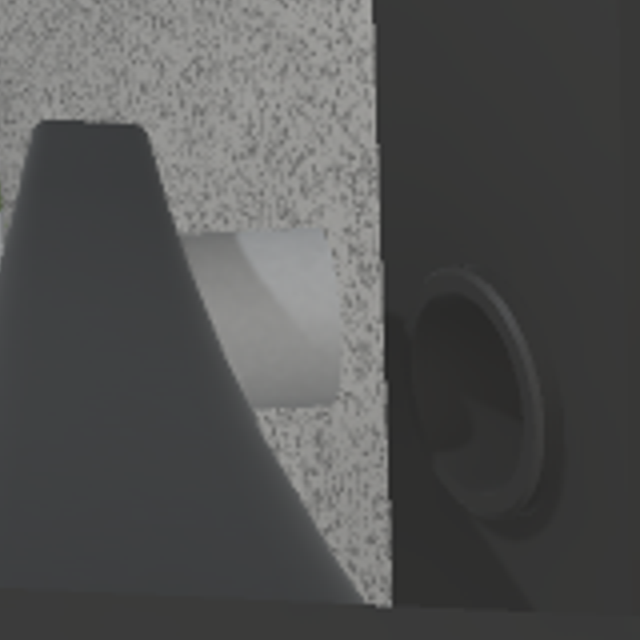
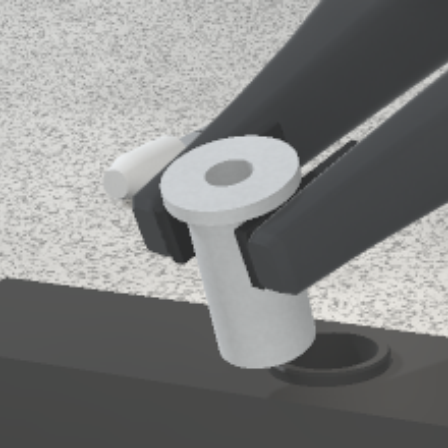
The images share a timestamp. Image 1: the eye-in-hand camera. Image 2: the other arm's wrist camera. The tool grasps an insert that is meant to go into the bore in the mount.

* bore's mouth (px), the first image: (463, 392)
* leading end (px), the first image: (323, 316)
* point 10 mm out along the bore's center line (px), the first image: (333, 413)
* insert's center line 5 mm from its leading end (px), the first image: (256, 319)
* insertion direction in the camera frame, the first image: [0.95, -0.07, 0.31]
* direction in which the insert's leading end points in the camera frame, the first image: [1.00, -0.04, 0.04]
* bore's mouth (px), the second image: (328, 350)
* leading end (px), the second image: (267, 338)
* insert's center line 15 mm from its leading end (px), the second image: (245, 243)
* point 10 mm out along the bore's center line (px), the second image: (325, 280)
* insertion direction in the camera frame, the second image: [0.05, 0.89, 0.44]
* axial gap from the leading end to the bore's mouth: 5.1 mm
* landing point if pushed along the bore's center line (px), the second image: (269, 374)
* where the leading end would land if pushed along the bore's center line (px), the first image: (383, 307)
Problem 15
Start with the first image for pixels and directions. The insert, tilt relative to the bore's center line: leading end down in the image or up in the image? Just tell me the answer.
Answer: down
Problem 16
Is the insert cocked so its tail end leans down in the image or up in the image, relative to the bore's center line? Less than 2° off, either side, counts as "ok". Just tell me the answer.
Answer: up
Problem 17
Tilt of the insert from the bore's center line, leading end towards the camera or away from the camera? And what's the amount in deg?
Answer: 15° towards
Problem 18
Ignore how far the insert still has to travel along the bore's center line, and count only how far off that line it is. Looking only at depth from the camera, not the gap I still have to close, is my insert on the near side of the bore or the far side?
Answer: It's on the far side.
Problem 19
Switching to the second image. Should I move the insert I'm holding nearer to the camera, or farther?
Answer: I should move it farther.
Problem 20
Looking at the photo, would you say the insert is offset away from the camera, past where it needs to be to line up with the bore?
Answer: No
